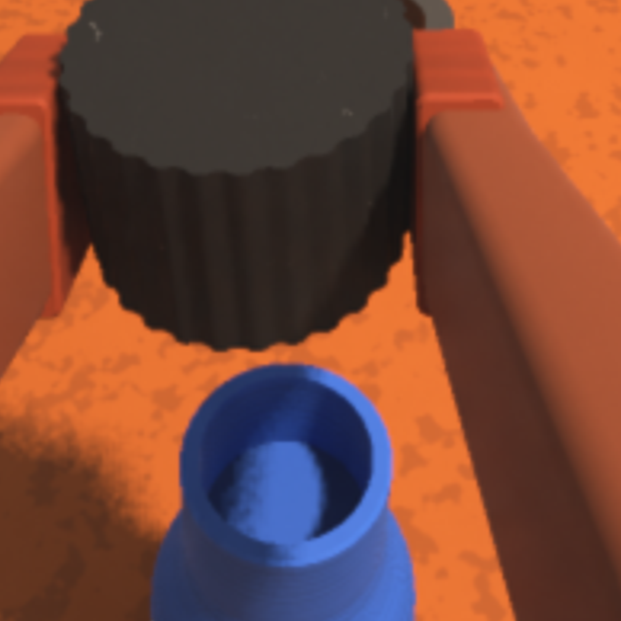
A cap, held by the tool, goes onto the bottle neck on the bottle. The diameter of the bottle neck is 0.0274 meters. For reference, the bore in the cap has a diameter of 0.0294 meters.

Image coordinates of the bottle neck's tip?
(286, 455)
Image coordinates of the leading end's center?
(251, 213)
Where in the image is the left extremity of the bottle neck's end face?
(183, 456)
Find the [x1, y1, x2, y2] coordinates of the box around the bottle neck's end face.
[183, 364, 387, 559]
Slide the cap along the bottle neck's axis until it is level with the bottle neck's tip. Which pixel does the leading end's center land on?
(253, 444)
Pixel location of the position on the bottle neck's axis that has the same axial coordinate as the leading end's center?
(290, 224)
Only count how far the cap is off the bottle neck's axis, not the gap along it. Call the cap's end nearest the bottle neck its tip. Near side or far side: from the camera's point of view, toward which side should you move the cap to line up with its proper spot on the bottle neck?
Near side
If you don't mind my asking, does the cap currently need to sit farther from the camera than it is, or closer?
closer
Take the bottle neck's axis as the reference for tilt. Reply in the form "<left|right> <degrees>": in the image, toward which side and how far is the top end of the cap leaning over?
left 3
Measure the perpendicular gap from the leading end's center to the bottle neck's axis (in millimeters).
4
